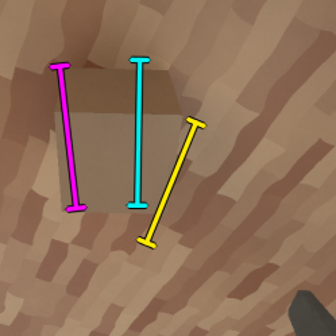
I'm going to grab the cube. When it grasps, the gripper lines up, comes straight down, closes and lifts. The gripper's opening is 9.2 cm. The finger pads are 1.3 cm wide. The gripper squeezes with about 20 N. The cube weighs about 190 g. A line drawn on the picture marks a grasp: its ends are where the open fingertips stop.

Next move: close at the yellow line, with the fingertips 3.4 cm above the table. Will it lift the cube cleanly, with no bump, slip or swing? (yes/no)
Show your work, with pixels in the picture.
Open fingertips: (146, 242) and (196, 122)
Way in: clear.
The fingers overlap it by 2.5 cm from their tips.
They only catch its edge, so the first finger pushes it aside.
Answer: no
